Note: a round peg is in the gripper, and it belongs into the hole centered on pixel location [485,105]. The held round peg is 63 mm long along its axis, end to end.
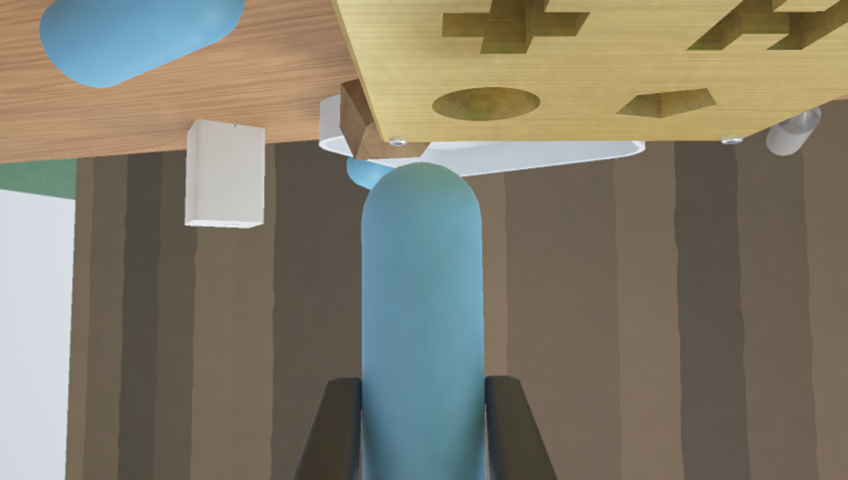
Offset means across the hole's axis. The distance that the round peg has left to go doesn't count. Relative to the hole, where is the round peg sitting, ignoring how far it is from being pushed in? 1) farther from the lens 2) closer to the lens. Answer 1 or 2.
2

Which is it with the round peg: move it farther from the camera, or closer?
Move it farther from the camera, 14.5 mm.

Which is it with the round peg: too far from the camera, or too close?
Too close to the camera, 14.5 mm.

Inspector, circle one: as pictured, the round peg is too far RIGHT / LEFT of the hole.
Left

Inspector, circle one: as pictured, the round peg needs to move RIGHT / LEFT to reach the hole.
Right

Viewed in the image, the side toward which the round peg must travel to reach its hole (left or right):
Right
